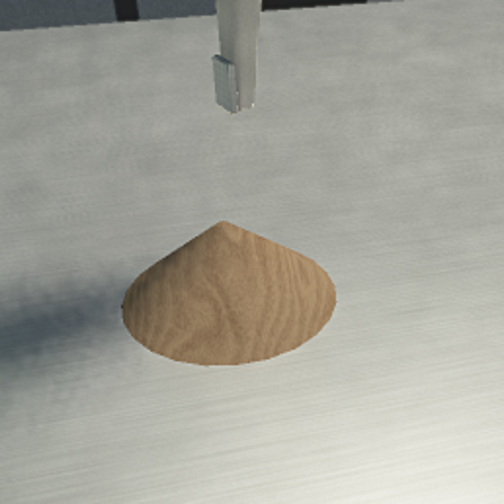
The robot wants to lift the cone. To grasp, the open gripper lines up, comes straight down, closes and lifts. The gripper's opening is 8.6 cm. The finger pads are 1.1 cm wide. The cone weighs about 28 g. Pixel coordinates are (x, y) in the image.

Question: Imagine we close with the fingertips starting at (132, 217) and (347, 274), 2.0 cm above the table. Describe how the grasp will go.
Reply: It slips out of the fingers as they lift.
